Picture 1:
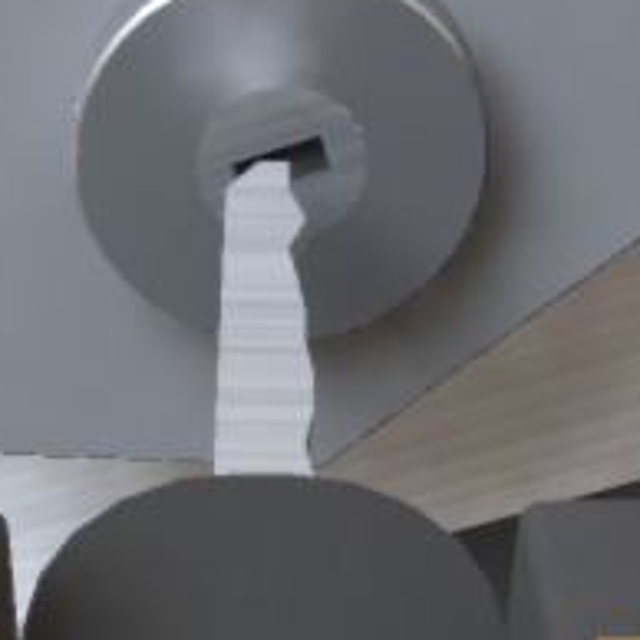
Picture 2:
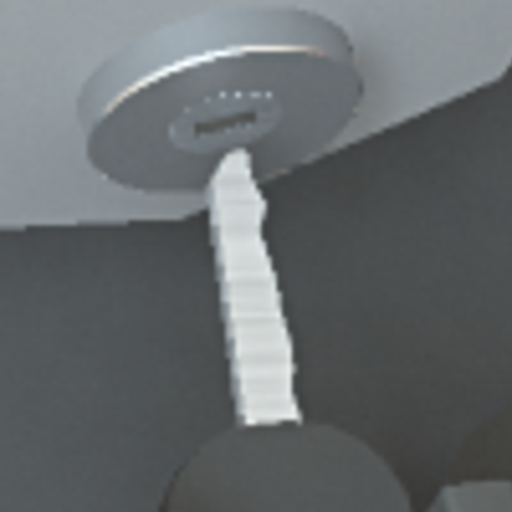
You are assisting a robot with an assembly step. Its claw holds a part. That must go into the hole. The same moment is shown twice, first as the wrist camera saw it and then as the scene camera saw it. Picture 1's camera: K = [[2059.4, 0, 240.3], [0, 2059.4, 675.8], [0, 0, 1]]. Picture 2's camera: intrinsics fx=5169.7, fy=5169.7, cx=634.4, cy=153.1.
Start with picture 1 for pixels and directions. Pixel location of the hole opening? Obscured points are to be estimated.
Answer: [281, 165]
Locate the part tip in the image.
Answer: [273, 175]
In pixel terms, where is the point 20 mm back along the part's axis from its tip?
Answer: [269, 375]
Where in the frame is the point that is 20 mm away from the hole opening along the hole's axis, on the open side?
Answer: [292, 309]
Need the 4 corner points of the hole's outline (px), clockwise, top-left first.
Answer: [230, 163], [320, 134], [331, 168], [243, 196]
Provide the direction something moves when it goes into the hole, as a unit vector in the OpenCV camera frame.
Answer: [-0.02, -0.66, 0.75]
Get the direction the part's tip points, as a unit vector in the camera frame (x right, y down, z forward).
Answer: [0.02, -0.80, 0.61]
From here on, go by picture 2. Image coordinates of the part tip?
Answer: [234, 155]
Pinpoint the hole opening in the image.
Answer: [225, 122]
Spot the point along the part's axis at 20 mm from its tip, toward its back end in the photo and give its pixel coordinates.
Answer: [259, 333]
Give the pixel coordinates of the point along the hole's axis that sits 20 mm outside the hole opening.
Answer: [268, 283]
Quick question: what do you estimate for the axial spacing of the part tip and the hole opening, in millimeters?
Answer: 5.3 mm
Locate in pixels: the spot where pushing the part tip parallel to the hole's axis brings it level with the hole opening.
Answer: [223, 113]
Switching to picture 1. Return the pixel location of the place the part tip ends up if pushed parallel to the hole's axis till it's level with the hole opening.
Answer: [271, 141]
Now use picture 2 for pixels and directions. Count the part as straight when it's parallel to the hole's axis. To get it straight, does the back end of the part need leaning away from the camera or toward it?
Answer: Toward the camera
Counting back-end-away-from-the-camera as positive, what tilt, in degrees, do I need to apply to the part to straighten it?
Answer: -10 degrees
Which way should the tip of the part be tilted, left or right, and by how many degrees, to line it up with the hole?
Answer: Left, 7 degrees
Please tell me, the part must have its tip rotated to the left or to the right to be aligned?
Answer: To the left.
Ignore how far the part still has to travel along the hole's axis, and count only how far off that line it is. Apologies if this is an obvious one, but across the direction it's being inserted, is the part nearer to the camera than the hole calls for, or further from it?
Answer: nearer
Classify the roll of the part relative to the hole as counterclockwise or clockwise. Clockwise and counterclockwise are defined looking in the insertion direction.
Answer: clockwise
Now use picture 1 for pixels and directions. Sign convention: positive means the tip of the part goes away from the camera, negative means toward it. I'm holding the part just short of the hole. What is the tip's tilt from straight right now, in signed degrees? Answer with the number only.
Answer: -11
